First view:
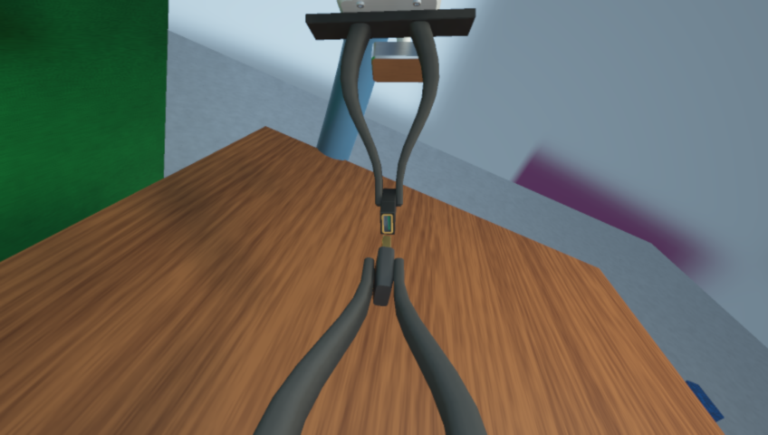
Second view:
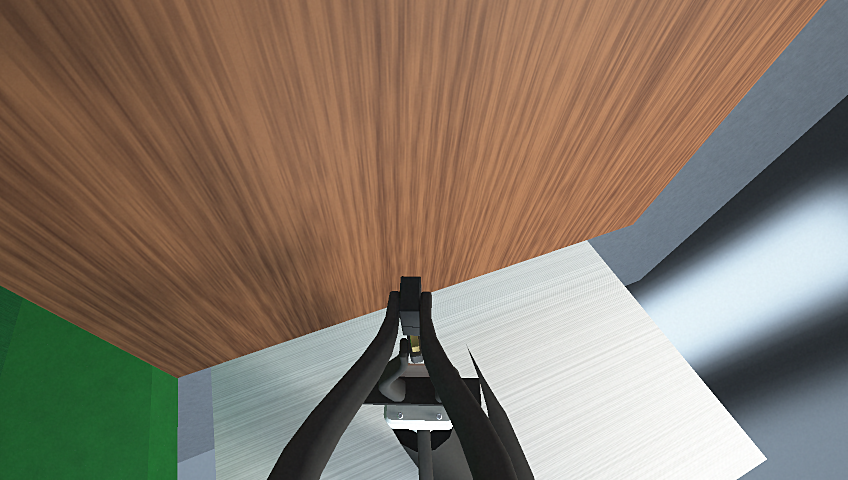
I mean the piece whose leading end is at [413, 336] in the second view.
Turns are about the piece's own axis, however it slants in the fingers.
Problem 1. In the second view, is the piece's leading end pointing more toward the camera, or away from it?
Toward
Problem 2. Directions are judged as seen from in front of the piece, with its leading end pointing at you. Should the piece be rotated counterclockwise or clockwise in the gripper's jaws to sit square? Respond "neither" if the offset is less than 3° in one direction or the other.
Clockwise
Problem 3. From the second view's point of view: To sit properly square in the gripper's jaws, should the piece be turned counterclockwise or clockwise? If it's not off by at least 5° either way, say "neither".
Clockwise
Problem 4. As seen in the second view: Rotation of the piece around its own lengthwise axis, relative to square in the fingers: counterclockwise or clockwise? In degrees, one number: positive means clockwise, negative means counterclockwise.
-10
